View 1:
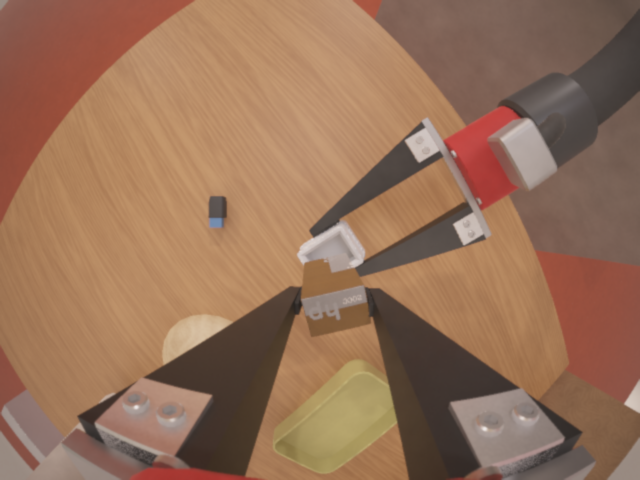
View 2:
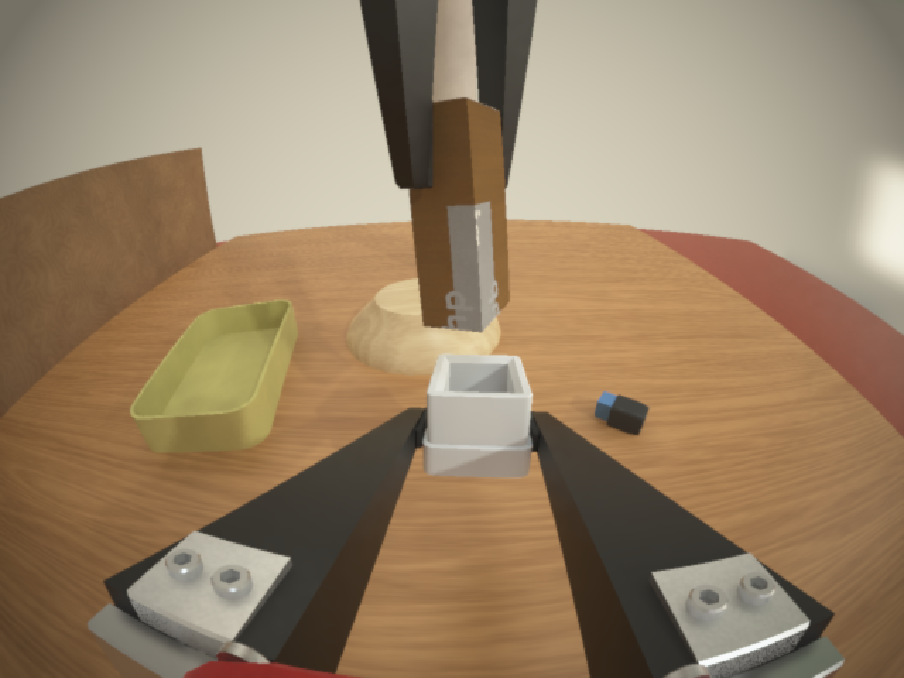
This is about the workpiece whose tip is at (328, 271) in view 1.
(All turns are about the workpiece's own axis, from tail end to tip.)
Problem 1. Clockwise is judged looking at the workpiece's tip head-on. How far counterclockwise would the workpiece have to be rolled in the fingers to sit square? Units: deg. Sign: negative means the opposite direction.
13

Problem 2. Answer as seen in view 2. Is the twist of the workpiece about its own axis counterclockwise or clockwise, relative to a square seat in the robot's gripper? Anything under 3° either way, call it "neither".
counterclockwise

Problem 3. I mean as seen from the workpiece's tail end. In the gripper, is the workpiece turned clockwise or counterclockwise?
counterclockwise

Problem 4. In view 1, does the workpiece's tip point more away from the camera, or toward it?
away

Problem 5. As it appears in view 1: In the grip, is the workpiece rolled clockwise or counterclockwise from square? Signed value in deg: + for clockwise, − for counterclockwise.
-13
